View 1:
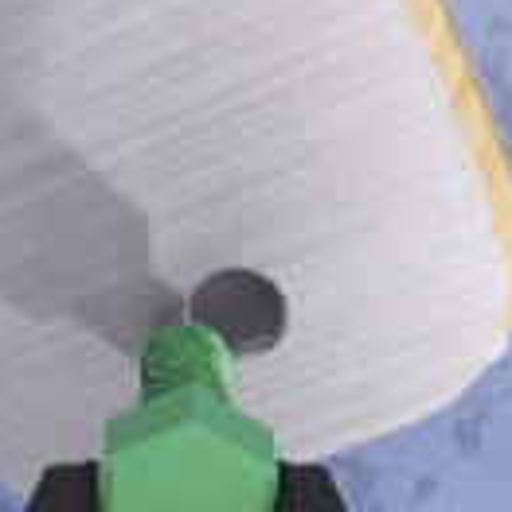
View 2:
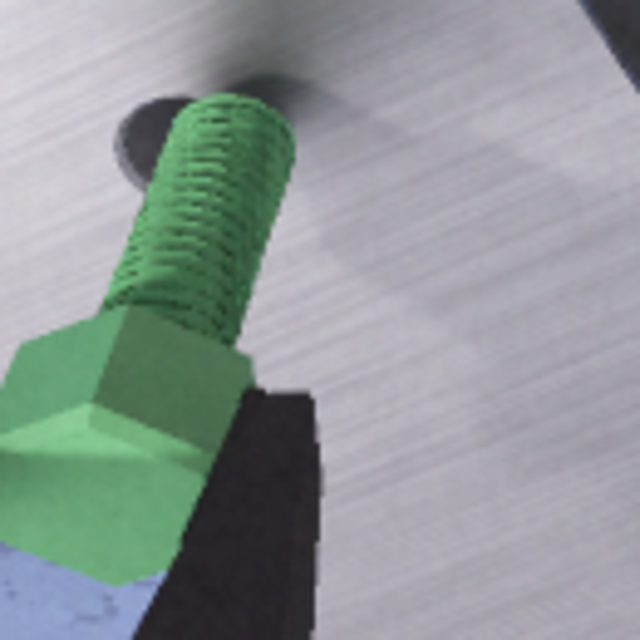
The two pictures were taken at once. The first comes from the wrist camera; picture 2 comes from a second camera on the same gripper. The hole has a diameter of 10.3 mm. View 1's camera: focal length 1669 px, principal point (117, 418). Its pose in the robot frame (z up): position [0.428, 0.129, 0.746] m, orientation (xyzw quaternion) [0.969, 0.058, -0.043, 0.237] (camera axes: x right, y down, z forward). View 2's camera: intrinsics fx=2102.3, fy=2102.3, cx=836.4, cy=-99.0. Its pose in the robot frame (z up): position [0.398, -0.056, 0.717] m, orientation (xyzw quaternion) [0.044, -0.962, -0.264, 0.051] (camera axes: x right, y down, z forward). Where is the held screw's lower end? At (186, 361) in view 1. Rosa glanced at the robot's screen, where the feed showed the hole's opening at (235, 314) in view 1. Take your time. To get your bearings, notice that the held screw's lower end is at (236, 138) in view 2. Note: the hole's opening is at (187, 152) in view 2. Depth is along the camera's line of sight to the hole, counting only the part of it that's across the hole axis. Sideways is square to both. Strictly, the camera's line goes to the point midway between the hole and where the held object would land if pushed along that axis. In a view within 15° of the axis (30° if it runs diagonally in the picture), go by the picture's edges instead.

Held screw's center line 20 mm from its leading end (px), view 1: (186, 436)
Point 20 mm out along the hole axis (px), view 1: (226, 394)
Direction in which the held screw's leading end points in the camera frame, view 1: [0.04, -0.41, 0.91]
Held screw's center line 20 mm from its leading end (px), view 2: (170, 321)
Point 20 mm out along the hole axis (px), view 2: (135, 319)
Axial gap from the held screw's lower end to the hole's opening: 3.9 mm
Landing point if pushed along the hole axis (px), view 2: (244, 109)
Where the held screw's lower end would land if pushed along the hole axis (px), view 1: (188, 346)

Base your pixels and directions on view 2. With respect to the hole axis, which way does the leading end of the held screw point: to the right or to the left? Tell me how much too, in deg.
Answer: 2.9° right

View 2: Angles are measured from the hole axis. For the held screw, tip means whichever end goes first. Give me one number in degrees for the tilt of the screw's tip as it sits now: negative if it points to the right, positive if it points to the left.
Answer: -2.9°

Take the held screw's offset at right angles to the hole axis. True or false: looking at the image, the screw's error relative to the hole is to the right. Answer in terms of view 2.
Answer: True

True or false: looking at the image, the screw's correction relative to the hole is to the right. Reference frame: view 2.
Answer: False

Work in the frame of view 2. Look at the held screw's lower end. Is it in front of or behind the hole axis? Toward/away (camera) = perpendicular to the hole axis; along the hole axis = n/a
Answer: In front

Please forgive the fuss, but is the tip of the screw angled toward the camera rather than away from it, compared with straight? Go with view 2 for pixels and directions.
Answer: Yes

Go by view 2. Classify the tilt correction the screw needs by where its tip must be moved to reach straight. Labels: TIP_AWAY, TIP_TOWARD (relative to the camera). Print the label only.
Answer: TIP_AWAY
